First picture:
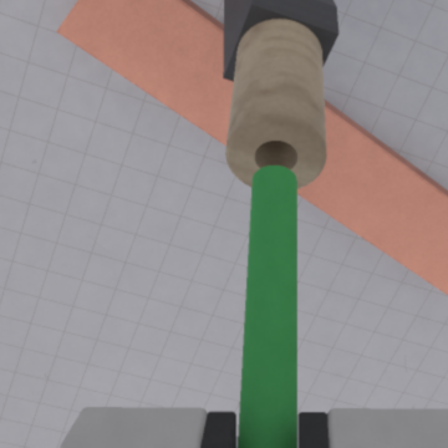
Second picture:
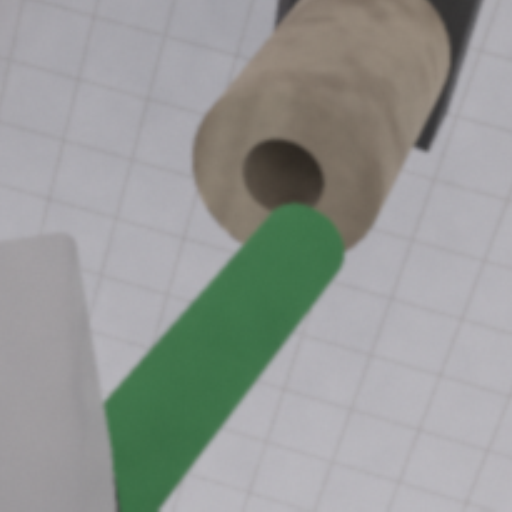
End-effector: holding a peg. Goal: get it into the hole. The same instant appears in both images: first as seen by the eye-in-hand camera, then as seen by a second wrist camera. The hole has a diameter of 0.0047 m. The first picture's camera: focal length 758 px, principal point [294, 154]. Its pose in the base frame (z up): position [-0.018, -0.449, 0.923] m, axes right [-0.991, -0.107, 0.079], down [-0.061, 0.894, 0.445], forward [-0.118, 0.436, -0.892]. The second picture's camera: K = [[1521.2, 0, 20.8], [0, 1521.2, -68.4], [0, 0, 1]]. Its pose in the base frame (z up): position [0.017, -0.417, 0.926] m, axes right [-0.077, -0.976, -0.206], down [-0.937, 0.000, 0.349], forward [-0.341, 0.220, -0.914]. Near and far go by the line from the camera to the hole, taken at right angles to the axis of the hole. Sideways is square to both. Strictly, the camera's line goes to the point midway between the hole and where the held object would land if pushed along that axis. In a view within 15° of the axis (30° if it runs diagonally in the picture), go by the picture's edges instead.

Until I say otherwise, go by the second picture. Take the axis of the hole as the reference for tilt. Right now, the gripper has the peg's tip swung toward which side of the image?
Right
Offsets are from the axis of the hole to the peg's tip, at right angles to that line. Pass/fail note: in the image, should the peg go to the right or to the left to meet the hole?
To the left
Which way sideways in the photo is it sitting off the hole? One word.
right
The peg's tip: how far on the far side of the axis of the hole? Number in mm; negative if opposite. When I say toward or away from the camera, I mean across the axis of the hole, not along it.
-1.8
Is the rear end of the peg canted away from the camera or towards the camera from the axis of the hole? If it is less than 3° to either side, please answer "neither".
away
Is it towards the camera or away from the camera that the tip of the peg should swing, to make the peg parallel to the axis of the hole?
away
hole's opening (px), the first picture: [276, 157]
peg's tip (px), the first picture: [274, 180]
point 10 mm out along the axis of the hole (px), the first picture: [273, 222]
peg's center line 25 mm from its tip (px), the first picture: [268, 428]
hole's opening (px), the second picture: [282, 177]
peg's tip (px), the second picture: [303, 243]
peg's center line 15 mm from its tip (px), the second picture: [172, 403]
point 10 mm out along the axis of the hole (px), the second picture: [227, 262]
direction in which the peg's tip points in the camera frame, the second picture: [0.52, -0.29, 0.80]
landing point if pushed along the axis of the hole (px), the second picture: [339, 180]
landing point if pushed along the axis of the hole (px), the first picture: [276, 133]
